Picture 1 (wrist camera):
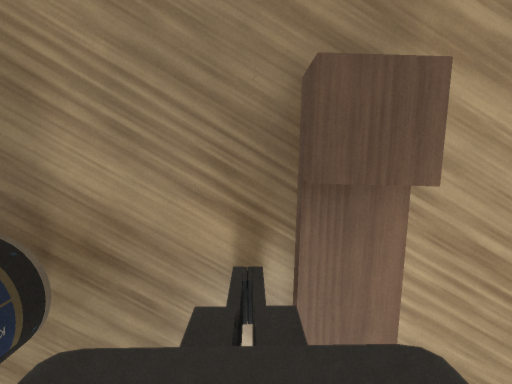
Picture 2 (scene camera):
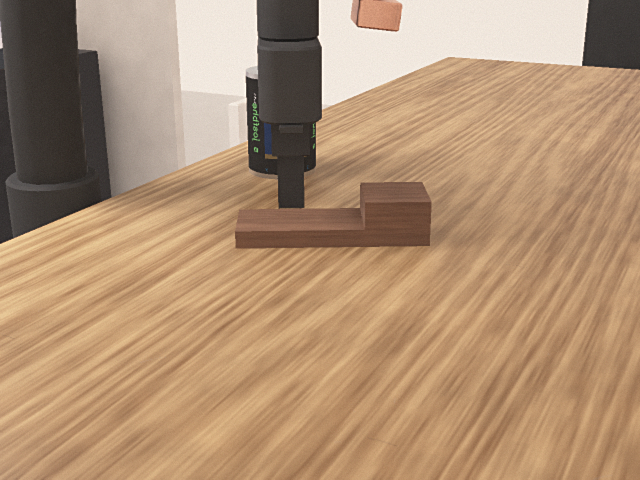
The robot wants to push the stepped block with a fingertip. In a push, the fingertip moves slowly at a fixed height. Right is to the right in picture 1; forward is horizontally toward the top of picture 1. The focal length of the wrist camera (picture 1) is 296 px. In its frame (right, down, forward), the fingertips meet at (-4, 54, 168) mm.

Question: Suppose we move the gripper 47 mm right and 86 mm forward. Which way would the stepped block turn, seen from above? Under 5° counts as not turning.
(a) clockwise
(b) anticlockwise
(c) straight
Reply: a

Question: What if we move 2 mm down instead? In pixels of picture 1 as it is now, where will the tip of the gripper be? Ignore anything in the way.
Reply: (248, 285)
